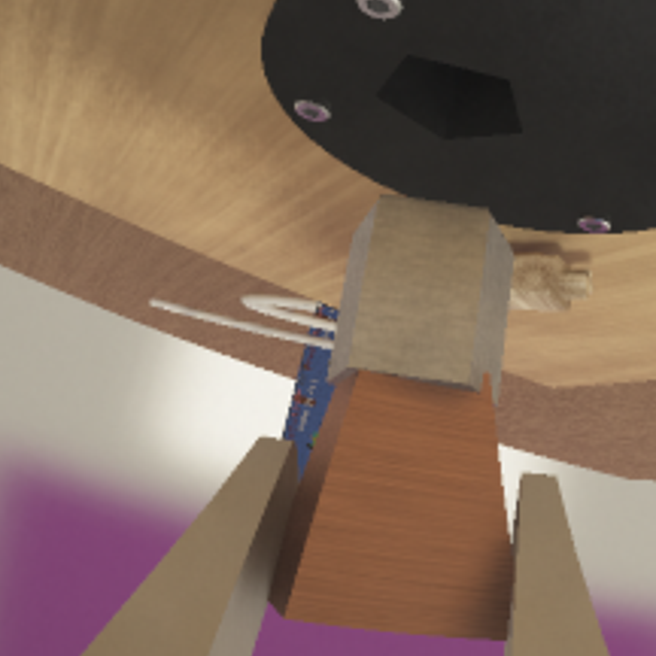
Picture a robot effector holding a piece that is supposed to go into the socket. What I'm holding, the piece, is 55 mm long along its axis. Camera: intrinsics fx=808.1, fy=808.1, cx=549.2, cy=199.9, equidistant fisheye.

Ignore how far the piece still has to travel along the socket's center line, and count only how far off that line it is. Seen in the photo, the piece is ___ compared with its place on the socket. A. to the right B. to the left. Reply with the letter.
A
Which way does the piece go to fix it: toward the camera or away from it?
Away from the camera, 2 mm.
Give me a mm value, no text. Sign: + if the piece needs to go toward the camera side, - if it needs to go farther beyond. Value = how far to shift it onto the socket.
-2
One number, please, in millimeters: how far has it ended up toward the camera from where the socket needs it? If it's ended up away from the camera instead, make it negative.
+2 mm
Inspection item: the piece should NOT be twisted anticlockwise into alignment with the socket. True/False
True
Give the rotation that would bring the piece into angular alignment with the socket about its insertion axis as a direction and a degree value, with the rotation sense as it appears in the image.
clockwise 4 deg
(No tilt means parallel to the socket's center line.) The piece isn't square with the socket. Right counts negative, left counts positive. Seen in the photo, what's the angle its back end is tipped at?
-5°
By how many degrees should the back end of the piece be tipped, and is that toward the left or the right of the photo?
5°, toward the left.
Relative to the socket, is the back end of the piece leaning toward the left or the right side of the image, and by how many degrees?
Toward the right side, 5 degrees
